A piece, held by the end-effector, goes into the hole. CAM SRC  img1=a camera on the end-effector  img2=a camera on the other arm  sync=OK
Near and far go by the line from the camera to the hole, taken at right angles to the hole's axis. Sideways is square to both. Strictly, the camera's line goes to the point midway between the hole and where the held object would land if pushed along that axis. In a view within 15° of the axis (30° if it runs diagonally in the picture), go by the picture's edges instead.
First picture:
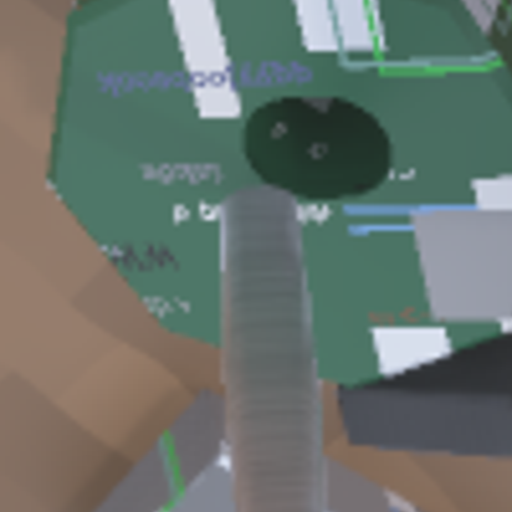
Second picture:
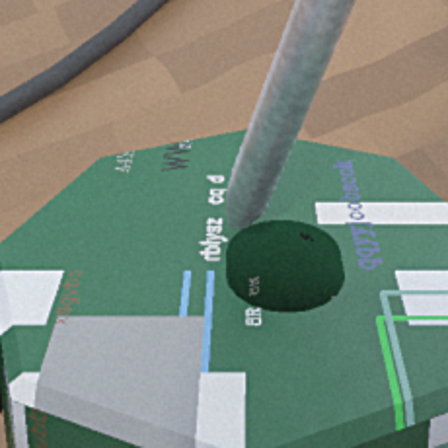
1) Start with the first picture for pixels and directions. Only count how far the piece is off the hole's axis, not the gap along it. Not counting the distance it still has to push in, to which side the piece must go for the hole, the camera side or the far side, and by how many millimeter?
To the camera side, 8 mm.
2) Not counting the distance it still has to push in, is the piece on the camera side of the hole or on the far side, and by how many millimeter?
On the far side, 8 mm.
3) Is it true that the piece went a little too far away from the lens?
Yes
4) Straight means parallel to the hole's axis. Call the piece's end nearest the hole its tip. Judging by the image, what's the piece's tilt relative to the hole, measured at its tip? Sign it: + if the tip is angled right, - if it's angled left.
-8.8°
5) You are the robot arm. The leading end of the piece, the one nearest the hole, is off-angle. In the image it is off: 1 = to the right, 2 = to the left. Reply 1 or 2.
2
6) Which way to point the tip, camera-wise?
Toward the camera.
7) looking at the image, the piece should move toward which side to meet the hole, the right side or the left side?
the right side
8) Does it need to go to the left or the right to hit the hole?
right
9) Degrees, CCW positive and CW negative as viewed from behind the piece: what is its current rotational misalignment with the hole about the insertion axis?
-6.8°
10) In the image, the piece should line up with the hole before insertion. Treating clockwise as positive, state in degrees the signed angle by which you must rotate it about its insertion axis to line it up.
-6.8°
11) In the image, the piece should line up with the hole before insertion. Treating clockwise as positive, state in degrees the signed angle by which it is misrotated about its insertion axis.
+6.8°
